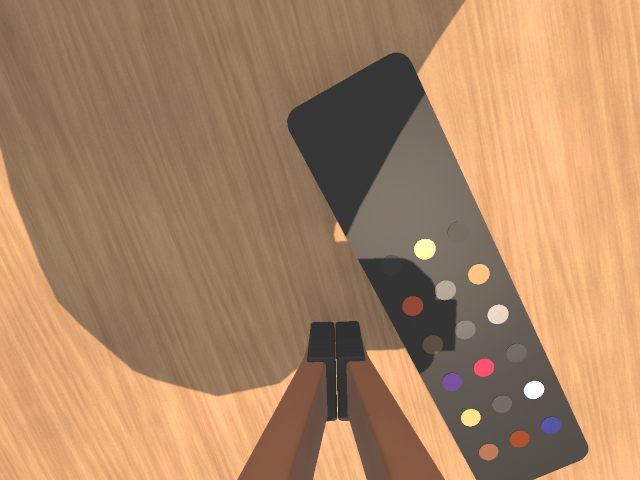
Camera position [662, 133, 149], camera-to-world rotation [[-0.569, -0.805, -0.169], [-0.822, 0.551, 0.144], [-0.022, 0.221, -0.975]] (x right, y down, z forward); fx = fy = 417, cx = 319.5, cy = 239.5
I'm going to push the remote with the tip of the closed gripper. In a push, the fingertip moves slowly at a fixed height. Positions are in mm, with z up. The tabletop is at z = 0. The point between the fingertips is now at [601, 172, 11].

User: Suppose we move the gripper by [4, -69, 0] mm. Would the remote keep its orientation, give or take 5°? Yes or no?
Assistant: No

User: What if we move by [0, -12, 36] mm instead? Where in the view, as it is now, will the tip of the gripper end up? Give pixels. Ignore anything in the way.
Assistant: [375, 388]
